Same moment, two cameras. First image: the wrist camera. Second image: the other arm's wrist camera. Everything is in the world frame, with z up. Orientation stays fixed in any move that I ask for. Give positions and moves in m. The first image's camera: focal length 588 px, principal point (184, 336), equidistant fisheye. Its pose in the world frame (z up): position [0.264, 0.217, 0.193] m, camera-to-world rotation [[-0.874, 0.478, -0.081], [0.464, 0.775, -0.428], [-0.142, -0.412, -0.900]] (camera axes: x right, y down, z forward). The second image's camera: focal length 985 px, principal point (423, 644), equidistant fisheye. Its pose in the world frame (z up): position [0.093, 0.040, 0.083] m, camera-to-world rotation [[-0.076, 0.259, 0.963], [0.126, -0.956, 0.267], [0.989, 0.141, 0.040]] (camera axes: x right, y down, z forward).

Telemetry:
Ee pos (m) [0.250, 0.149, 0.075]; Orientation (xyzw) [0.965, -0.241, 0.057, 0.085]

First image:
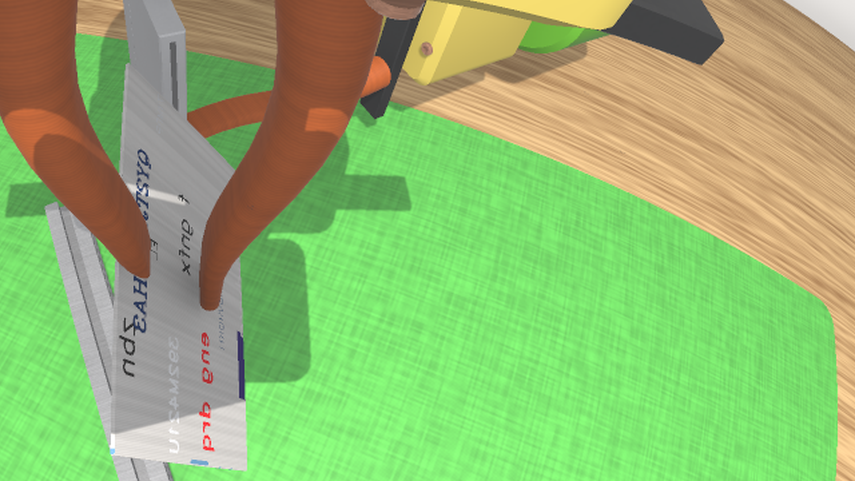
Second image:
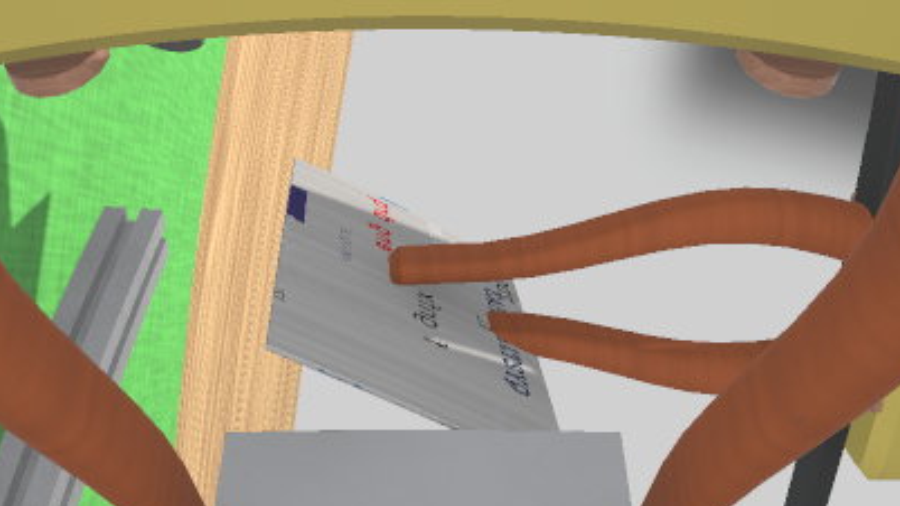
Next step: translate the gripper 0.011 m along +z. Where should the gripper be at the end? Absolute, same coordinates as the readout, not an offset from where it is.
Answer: [0.250, 0.149, 0.086]
